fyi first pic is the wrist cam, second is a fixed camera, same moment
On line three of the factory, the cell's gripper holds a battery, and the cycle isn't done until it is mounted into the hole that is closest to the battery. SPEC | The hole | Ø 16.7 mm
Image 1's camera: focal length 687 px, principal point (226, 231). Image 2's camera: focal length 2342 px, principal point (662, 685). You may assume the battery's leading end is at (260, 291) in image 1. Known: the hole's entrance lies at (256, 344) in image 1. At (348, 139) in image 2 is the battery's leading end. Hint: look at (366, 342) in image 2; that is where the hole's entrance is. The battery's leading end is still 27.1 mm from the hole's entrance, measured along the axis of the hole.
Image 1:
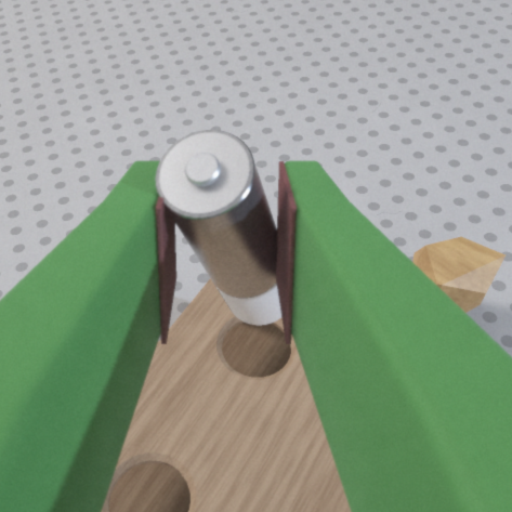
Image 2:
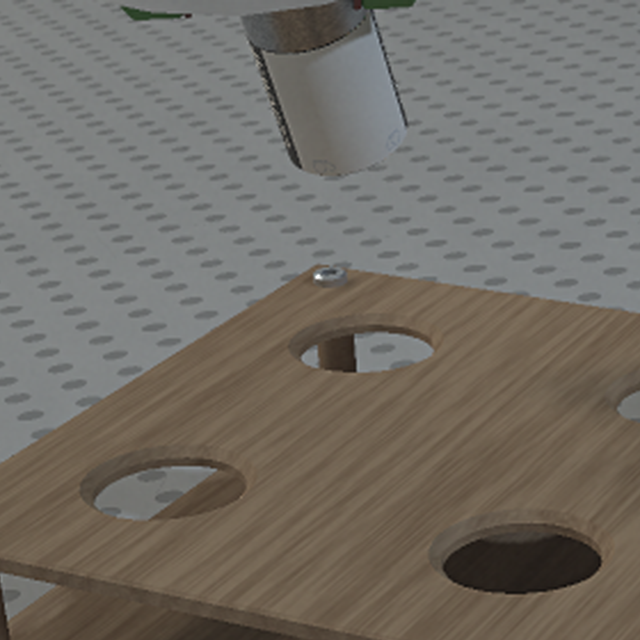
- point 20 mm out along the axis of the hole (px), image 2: (353, 185)
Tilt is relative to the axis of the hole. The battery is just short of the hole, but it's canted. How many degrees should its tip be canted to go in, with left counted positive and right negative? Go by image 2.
+12°
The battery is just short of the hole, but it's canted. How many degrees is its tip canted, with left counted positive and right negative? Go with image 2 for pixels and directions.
-12°
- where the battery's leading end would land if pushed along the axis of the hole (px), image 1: (256, 362)
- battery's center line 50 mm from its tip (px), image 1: (203, 171)
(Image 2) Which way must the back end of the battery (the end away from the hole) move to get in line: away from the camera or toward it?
Away from the camera
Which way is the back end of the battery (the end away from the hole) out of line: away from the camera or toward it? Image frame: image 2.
Toward it
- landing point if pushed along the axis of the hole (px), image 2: (366, 357)
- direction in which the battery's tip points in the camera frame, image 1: [0.20, 0.41, 0.89]
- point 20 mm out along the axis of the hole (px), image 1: (259, 293)
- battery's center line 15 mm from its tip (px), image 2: (312, 29)
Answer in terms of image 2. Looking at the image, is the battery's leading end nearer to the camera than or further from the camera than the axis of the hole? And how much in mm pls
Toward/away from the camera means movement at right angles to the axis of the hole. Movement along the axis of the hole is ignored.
nearer, 5.0 mm
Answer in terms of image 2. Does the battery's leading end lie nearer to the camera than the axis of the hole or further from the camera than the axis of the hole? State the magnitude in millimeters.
nearer, 5.0 mm
